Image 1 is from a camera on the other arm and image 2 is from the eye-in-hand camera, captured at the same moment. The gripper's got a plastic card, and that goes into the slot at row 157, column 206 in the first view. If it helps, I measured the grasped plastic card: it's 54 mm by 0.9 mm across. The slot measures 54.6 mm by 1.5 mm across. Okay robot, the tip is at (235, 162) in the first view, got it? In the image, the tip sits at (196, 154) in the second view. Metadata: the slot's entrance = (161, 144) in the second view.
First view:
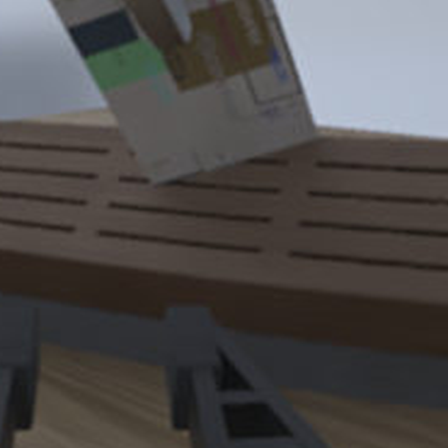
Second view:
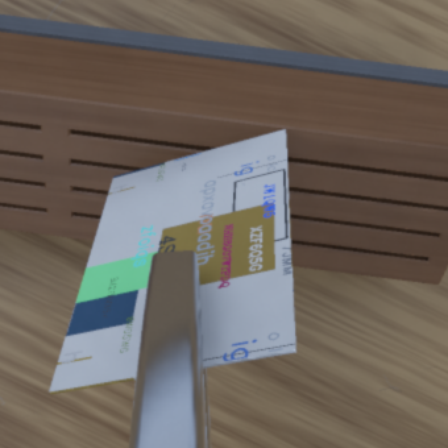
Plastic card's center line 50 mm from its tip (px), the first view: (184, 47)
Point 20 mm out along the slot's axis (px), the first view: (185, 117)
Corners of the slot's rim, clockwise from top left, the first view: (133, 150), (285, 159), (284, 163), (132, 154)
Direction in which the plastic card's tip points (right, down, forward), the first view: [0.38, 0.66, 0.65]
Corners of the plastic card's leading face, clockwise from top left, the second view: (117, 175), (280, 130), (281, 132), (119, 177)
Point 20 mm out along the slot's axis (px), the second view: (153, 184)
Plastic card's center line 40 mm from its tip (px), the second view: (184, 236)
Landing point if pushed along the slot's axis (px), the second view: (196, 153)
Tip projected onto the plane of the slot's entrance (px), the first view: (236, 163)
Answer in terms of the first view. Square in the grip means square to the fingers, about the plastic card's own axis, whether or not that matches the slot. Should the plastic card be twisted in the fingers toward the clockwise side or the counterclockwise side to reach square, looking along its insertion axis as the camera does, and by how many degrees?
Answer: the clockwise side, 15 degrees
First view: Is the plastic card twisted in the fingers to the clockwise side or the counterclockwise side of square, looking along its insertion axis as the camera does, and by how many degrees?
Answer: the counterclockwise side, 15 degrees
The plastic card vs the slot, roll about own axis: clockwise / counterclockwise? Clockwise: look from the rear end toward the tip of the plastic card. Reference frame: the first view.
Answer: Counterclockwise
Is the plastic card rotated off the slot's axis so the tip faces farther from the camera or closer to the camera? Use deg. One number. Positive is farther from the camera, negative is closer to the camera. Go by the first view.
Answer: -2
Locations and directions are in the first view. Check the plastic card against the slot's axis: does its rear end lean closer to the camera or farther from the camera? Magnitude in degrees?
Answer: Farther, 2°
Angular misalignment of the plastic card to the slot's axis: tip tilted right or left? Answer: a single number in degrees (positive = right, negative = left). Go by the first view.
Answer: -2
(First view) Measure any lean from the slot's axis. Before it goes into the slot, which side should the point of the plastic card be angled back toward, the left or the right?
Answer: It should be angled back toward the right.
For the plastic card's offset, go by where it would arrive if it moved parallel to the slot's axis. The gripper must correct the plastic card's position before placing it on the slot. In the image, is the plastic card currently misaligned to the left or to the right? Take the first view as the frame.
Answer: To the right
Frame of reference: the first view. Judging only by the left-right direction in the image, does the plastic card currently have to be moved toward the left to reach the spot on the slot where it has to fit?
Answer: Yes
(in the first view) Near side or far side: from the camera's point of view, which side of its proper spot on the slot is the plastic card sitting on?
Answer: Near side
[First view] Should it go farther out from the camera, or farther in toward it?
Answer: Farther out from the camera, 7.9 mm.
